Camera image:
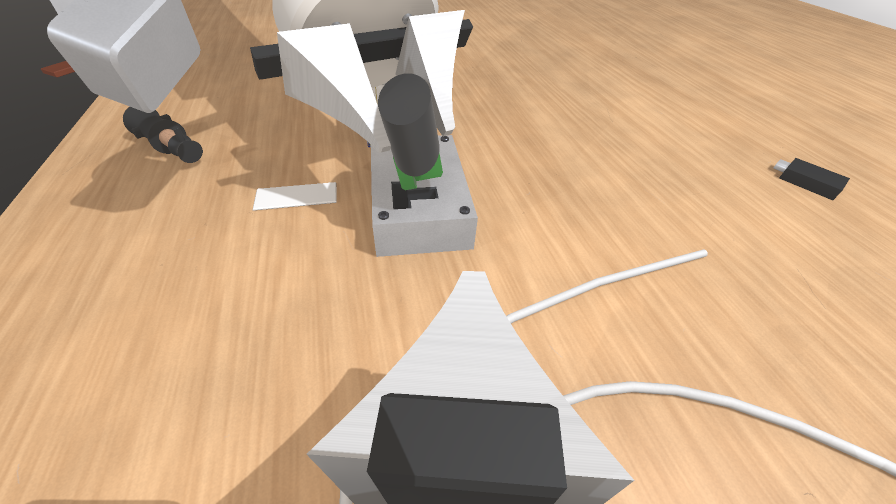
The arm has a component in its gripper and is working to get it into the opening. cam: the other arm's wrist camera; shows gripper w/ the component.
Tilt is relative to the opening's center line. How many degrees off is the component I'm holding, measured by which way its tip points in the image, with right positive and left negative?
11°
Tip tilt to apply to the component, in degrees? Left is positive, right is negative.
+11°
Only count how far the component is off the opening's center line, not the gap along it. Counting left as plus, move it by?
4.1 mm
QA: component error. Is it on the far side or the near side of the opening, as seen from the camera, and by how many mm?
Far side, 3.9 mm
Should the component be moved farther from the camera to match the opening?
No
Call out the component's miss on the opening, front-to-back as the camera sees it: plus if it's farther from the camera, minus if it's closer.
+3.9 mm
